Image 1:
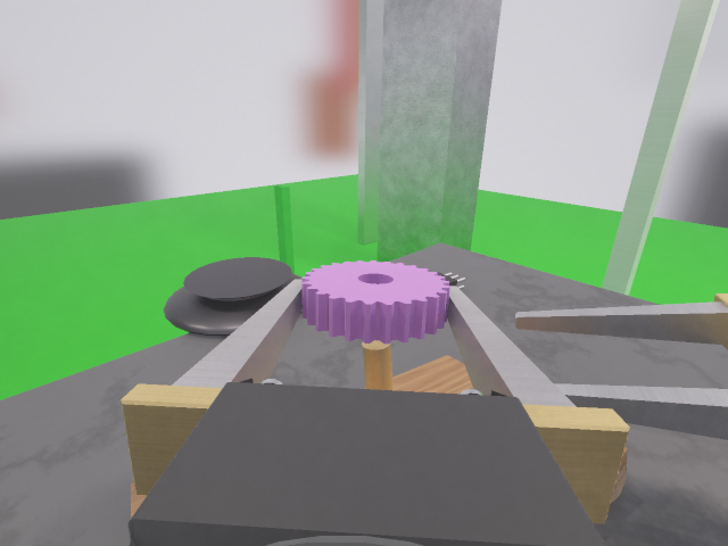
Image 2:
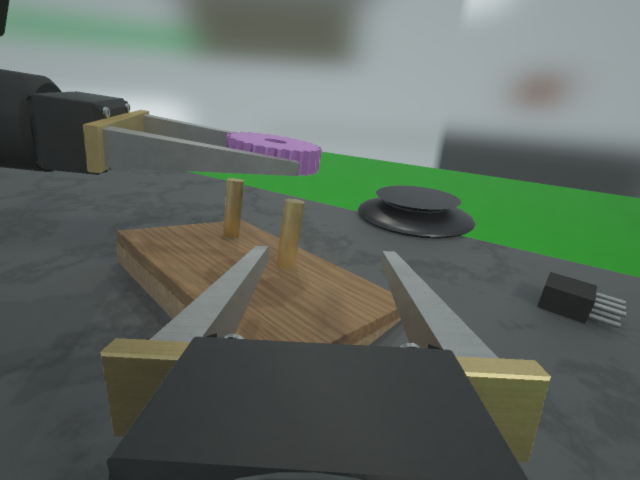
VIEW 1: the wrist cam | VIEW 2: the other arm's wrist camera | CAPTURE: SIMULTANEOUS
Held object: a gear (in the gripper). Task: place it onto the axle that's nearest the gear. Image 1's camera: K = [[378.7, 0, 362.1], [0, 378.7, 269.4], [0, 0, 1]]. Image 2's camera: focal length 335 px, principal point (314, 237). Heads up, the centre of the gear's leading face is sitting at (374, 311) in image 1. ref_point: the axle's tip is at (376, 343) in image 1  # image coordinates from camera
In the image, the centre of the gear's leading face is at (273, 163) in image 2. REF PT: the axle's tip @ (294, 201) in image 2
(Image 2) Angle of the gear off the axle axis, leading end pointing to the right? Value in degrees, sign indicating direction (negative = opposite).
0
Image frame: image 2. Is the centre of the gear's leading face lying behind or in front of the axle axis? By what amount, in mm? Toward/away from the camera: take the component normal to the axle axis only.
in front, 3.1 mm
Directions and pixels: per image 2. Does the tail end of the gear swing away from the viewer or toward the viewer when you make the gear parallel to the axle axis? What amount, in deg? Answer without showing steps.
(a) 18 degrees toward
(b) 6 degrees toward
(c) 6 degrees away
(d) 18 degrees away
c
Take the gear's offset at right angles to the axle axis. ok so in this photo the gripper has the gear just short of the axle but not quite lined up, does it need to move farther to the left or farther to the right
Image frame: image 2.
farther to the right
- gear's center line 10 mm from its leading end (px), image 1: (375, 287)
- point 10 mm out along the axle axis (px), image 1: (374, 323)
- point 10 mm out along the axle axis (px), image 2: (296, 185)
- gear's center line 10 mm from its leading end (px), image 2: (274, 147)
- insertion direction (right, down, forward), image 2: [-0.15, 0.94, 0.29]
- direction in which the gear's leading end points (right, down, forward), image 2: [-0.16, 0.91, 0.39]
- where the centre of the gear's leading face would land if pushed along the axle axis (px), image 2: (269, 198)
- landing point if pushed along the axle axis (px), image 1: (377, 361)
